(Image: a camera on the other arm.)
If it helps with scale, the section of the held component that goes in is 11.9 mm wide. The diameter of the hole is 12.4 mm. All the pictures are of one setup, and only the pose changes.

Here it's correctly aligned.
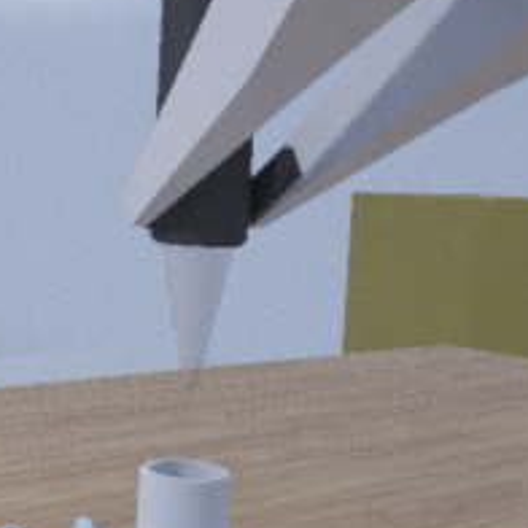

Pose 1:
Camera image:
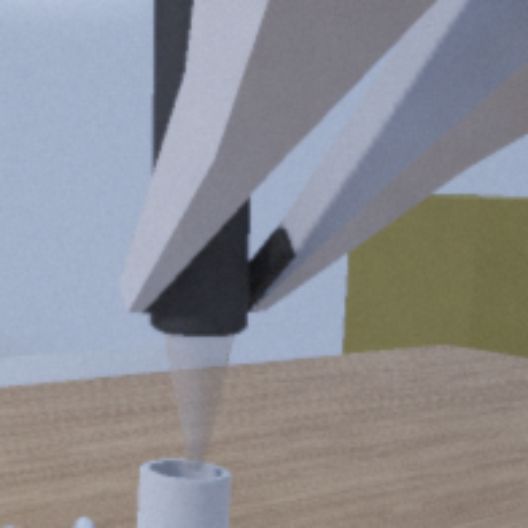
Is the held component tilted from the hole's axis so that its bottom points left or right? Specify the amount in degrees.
Right, 2°
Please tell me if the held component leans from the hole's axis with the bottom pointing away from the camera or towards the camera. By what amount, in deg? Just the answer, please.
Away, 1°
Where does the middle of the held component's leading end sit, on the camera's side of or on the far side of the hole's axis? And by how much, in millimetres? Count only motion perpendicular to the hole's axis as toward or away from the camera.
Far side, 0.4 mm
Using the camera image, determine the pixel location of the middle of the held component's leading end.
[196, 468]
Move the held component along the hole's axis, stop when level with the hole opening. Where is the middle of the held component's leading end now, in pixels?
[196, 470]
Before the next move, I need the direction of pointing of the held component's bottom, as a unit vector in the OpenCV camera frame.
[0.00, 1.00, 0.09]

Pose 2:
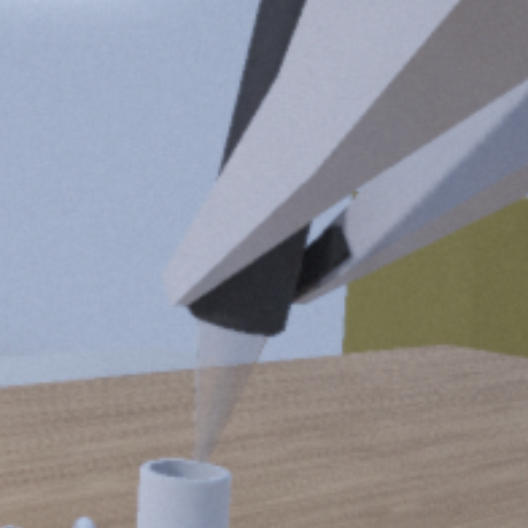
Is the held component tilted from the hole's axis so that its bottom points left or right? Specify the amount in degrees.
Left, 10°
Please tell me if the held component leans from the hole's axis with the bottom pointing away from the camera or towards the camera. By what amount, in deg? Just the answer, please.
Away, 2°
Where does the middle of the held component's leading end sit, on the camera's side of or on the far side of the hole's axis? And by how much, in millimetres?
Camera's side, 3.8 mm
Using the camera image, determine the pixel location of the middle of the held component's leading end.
[200, 461]
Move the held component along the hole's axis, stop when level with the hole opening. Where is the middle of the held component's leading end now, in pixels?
[199, 476]
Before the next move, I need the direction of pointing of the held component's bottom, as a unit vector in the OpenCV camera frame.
[-0.20, 0.97, 0.14]

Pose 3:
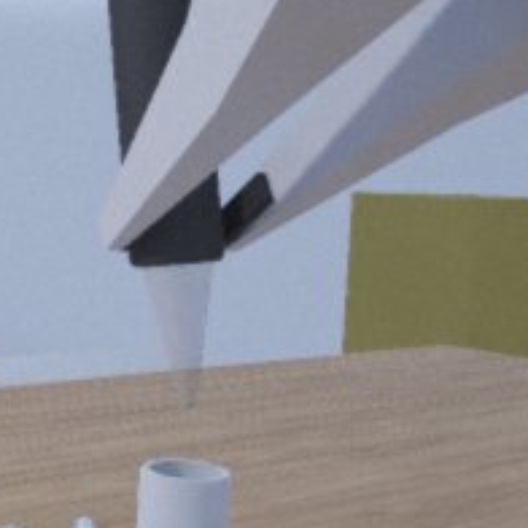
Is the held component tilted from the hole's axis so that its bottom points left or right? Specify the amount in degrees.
Right, 8°
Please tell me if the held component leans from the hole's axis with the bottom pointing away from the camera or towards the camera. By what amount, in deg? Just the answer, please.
Towards, 5°
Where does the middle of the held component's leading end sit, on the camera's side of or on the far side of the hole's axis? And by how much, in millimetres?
0.0 mm
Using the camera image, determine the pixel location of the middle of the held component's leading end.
[189, 405]
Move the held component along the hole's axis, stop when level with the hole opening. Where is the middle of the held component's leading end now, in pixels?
[185, 469]
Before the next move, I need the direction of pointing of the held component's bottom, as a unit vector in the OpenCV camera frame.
[0.08, 1.00, -0.03]

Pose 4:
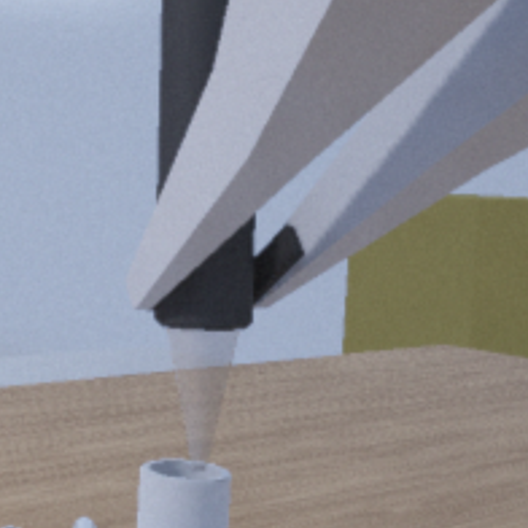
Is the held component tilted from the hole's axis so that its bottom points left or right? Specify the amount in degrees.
Right, 2°
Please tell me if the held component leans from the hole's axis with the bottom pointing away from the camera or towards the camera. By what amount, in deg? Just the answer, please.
Towards, 2°
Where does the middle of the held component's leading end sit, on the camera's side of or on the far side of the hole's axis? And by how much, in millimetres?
Camera's side, 3.2 mm
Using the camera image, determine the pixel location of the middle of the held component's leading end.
[199, 469]
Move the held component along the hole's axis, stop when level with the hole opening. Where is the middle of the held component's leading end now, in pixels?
[198, 475]
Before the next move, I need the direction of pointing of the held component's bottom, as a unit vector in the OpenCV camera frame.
[-0.02, 1.00, 0.03]

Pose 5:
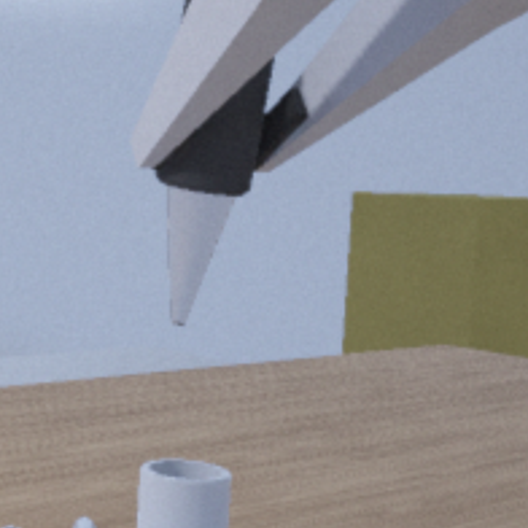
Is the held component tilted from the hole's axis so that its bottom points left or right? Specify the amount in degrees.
Left, 7°
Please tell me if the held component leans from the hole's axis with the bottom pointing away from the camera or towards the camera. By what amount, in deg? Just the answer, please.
Away, 5°
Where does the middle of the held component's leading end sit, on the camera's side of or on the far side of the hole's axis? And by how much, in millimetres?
Far side, 5.5 mm
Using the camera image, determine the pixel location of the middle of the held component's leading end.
[177, 323]
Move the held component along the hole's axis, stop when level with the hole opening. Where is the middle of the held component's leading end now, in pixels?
[169, 460]
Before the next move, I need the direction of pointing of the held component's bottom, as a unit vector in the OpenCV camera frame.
[-0.14, 0.97, 0.18]

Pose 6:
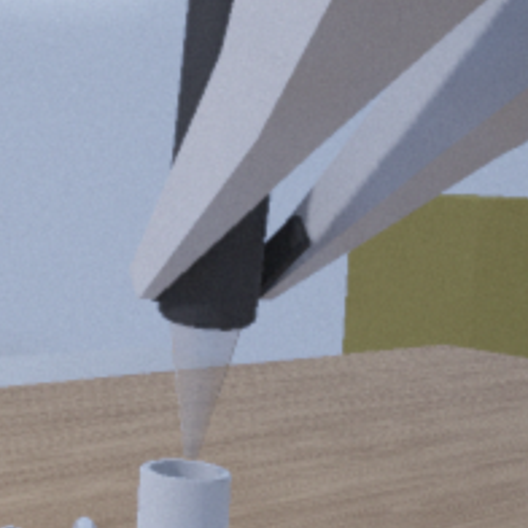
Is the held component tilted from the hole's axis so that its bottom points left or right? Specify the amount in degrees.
Left, 3°
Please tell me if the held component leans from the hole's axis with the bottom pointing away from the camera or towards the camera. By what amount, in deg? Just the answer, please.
Away, 6°
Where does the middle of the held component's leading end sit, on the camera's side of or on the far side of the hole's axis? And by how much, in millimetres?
Camera's side, 1.2 mm
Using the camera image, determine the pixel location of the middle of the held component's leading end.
[191, 456]
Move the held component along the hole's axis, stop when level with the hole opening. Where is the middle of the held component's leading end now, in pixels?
[190, 471]
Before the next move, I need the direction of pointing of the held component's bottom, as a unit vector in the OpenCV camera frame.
[-0.07, 0.98, 0.19]
